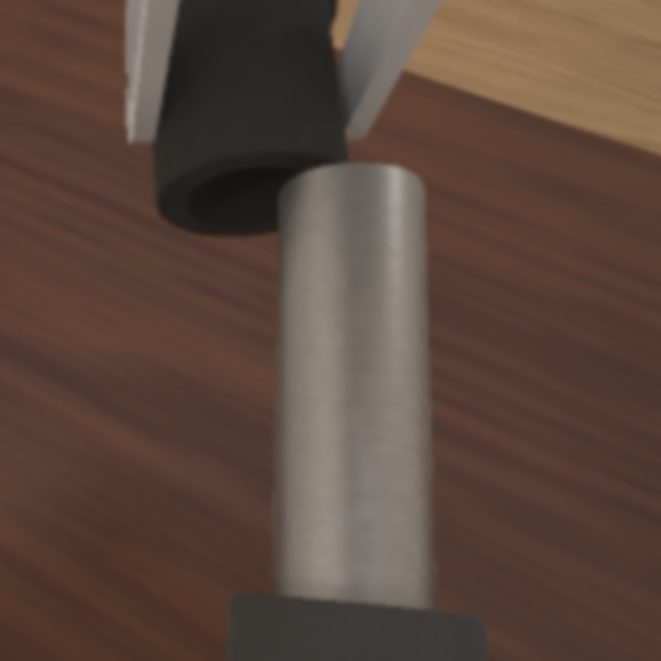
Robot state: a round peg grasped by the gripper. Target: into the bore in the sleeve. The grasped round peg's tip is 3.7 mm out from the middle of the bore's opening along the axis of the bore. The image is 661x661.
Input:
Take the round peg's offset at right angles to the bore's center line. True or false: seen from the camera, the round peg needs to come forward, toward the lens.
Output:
False
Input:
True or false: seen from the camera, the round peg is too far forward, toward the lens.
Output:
True
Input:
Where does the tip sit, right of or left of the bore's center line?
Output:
Right
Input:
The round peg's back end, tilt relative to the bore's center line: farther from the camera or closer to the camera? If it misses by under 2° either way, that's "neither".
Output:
neither
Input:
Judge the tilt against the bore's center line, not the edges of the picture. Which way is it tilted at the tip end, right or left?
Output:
right
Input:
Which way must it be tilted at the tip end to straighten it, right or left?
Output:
left
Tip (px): [349, 194]
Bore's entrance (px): [251, 199]
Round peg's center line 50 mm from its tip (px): [351, 585]
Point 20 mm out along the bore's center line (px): [263, 332]
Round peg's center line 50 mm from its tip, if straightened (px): [401, 587]
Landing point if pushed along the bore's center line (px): [346, 169]
